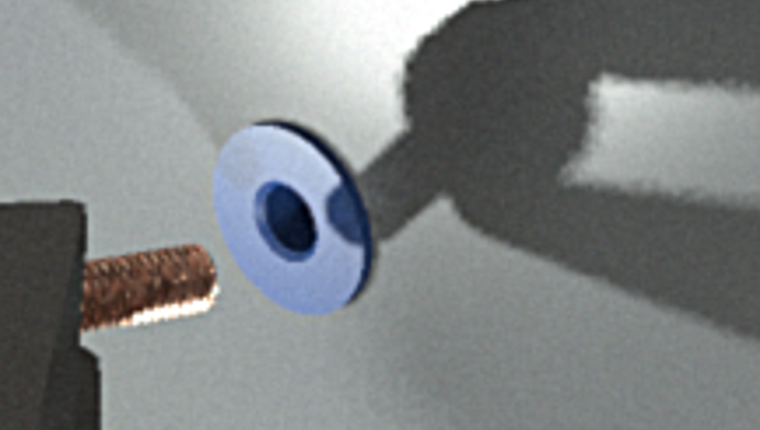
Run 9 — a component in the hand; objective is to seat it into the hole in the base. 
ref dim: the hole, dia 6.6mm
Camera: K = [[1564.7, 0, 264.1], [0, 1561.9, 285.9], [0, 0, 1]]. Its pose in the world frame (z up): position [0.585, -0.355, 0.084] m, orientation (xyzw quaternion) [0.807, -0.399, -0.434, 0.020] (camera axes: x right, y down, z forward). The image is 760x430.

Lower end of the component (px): (199, 276)
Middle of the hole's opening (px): (285, 222)
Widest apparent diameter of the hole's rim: 72 px
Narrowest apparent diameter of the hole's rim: 47 px
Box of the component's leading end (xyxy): [181, 243, 218, 309]
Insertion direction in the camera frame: [0.69, -0.38, 0.62]
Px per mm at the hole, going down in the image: 11.1
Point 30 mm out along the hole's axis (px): (25, 357)
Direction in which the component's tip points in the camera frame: [0.81, -0.15, 0.56]
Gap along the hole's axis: 11 mm
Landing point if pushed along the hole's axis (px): (289, 229)
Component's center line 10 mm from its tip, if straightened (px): (112, 322)
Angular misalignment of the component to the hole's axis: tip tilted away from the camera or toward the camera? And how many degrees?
Toward, 3°
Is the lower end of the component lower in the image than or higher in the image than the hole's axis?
Lower
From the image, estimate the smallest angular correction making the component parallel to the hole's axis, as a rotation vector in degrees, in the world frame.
[15, -4, 0]
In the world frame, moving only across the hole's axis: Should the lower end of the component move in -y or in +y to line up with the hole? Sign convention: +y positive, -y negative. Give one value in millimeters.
1
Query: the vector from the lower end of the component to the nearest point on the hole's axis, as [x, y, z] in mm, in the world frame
[0.3, 0.7, 0.0]
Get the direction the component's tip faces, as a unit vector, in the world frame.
[-0.06, -0.26, -0.96]
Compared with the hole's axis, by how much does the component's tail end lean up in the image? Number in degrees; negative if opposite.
15
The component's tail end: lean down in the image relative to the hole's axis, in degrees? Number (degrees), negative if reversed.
-15
